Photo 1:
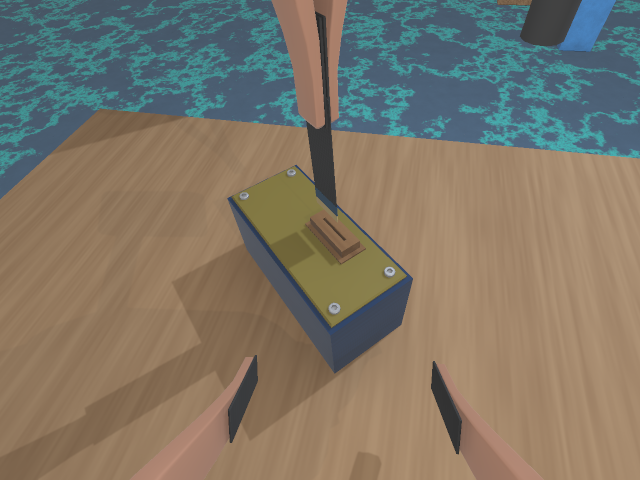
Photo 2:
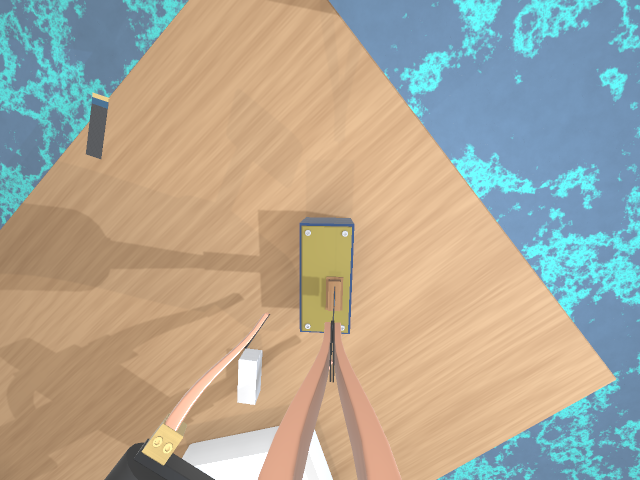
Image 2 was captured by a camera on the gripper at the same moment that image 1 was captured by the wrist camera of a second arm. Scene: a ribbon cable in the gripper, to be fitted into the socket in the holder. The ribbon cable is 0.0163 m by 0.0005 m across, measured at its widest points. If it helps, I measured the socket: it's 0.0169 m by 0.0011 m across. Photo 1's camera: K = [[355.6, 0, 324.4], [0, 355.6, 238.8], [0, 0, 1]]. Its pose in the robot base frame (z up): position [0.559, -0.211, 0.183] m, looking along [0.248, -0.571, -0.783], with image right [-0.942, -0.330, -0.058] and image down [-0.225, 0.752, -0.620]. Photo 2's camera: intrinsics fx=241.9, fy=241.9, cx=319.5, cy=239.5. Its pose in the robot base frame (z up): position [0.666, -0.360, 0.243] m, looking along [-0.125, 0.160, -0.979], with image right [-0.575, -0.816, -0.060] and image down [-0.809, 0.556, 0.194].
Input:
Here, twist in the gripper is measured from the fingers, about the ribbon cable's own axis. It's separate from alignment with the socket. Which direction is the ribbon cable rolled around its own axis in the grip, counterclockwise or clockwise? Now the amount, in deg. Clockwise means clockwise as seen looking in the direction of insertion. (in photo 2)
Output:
0 degrees
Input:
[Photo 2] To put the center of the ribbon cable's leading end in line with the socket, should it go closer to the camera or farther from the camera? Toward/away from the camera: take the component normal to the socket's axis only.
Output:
farther
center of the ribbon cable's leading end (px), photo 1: (327, 211)
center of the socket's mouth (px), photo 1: (334, 228)
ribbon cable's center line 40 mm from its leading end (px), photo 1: (319, 139)
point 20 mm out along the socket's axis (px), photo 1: (332, 198)
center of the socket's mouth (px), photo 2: (334, 296)
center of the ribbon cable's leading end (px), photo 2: (334, 294)
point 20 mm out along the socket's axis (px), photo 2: (334, 307)
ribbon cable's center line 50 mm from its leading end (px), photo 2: (332, 329)
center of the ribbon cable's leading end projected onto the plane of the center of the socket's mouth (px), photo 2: (334, 290)
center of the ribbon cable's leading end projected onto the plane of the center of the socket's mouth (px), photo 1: (328, 221)
